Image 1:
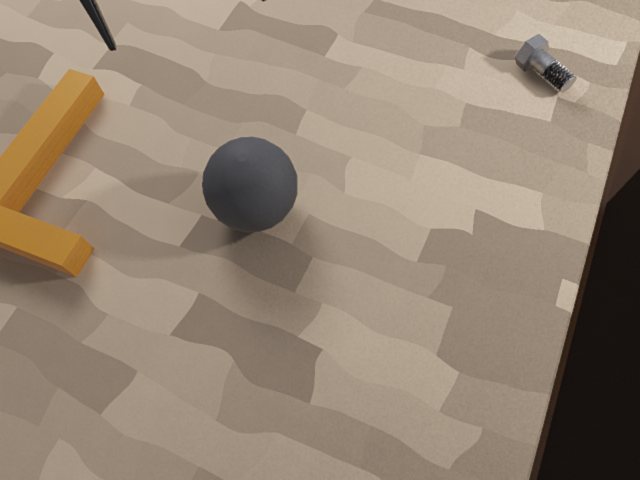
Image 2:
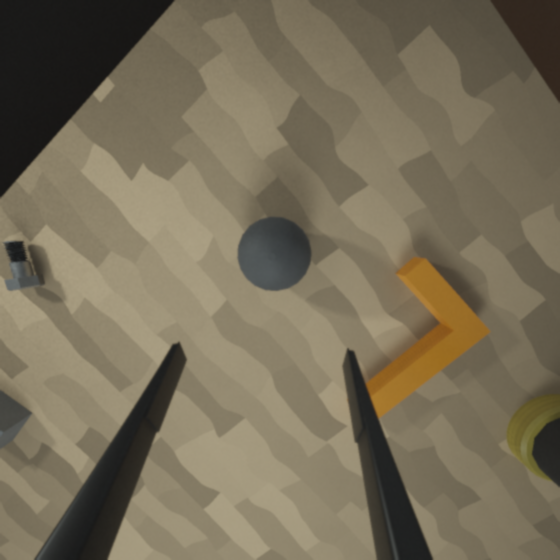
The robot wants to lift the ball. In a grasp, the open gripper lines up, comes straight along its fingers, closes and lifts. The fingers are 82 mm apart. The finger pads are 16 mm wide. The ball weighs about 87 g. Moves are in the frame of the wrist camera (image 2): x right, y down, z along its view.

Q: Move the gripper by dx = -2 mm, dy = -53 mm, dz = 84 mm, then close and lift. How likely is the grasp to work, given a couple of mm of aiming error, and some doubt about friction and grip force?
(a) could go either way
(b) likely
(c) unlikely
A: a
